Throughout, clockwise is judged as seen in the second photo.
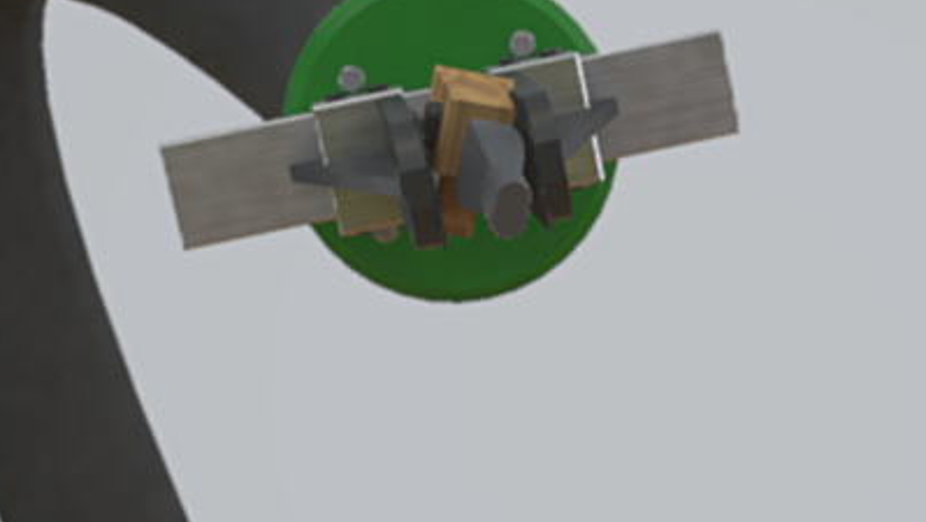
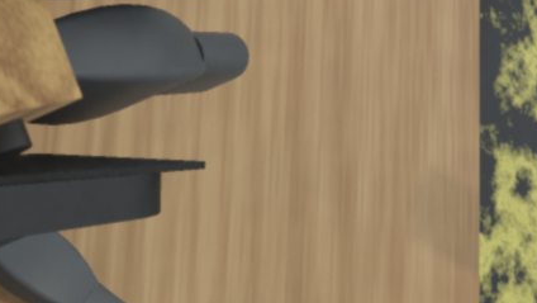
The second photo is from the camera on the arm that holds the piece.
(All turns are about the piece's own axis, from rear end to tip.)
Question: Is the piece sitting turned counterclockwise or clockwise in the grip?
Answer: Counterclockwise
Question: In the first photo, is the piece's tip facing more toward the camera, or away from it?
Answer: Toward
